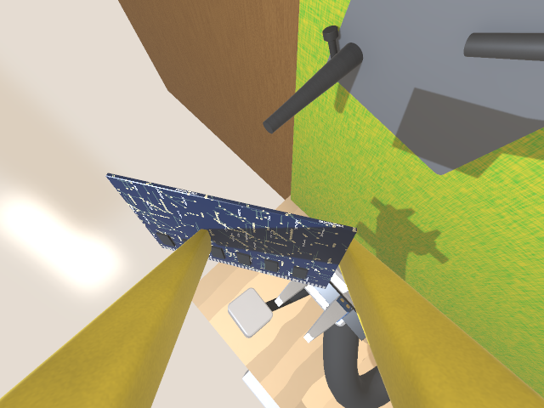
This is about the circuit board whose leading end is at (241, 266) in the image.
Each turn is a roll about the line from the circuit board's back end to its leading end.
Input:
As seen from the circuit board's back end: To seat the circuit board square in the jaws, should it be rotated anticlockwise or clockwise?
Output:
Anticlockwise
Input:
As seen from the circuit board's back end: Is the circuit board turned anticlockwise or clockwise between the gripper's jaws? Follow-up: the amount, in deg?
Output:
15° clockwise
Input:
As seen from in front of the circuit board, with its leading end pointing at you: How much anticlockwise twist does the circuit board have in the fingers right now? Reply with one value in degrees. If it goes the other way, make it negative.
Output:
15
